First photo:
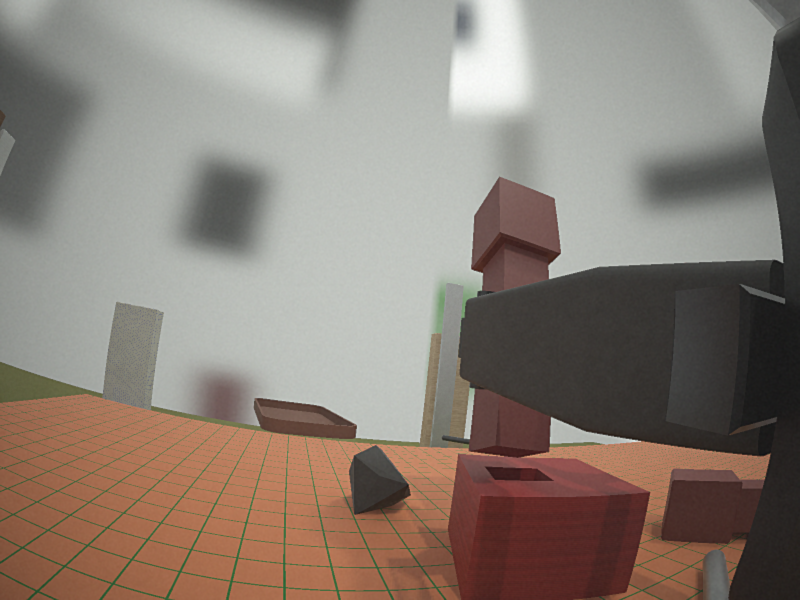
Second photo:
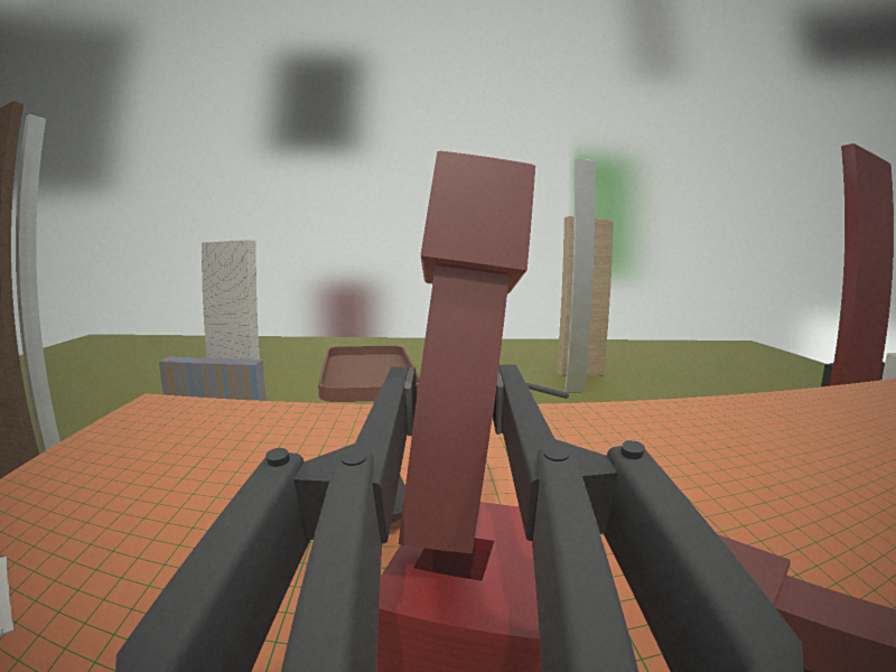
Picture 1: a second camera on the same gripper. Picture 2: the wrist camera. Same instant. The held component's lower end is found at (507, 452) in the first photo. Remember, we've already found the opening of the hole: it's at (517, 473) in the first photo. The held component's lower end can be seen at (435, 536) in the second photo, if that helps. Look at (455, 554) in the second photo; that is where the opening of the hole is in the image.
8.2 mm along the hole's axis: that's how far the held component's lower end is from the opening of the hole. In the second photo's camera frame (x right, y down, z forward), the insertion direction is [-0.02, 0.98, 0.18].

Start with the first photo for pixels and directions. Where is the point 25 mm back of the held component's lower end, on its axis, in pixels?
(512, 382)
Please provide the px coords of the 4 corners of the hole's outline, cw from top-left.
(484, 466), (536, 468), (554, 481), (494, 479)
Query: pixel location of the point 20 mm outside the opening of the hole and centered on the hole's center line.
(524, 418)
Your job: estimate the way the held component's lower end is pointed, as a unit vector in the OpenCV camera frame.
[-0.16, 0.86, -0.48]
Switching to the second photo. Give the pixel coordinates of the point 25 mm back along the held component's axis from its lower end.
(446, 456)
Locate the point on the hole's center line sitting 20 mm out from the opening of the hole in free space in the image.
(457, 501)
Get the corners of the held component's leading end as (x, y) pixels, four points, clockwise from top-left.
(404, 521), (467, 529), (472, 553), (398, 544)
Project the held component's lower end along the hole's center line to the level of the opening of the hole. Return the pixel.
(435, 557)
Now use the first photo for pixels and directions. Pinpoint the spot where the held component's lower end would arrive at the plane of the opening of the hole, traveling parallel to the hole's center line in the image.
(504, 475)
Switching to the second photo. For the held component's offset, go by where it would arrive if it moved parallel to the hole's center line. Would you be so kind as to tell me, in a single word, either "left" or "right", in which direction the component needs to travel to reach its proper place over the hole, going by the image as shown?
right
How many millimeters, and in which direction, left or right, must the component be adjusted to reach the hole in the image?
6 mm, right
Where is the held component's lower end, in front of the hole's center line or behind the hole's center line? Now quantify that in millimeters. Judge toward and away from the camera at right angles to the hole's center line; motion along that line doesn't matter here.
2 mm in front
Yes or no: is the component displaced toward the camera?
Yes
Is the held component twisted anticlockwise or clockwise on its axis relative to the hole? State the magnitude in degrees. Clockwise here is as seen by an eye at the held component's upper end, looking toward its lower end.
15° anticlockwise
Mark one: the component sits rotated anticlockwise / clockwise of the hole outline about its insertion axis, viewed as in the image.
anticlockwise
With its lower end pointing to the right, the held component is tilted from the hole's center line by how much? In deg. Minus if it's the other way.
-6
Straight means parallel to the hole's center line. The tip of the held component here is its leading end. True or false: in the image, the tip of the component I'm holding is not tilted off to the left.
False
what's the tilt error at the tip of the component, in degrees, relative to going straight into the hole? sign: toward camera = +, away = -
+16°
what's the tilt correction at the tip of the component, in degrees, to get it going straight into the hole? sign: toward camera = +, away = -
-16°
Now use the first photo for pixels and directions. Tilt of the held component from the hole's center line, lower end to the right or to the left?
Right
